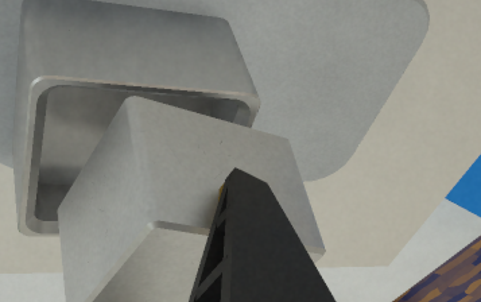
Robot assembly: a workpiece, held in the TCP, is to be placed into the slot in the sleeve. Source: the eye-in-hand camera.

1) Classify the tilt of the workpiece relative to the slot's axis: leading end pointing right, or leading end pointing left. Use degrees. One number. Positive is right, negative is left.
2
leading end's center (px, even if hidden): (170, 174)
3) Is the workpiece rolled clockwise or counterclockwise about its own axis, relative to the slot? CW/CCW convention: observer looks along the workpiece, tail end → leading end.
clockwise
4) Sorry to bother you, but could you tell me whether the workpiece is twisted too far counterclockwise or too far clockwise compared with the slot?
Clockwise
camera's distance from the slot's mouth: 13.1 cm
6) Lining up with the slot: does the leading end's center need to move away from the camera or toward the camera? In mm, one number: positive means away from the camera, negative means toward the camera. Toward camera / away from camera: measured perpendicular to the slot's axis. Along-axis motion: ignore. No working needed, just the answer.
2
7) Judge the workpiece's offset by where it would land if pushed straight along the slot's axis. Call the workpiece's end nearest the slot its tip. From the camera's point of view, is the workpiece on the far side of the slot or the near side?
The near side
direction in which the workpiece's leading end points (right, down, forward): [-0.19, -0.85, 0.49]
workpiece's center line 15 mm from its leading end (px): (183, 238)
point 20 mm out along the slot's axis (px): (150, 249)
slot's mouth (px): (133, 171)
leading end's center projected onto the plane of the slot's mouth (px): (166, 157)
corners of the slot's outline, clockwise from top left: (49, 92), (244, 108), (194, 228), (34, 228)
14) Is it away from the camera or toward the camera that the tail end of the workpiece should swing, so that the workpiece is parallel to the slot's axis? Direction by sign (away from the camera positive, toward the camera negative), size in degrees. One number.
-5
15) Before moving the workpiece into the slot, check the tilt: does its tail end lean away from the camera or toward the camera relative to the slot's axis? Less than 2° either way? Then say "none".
away
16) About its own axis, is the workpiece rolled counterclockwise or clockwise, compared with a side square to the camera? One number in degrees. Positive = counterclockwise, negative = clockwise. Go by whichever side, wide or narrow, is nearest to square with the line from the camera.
-36
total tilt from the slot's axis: 5°
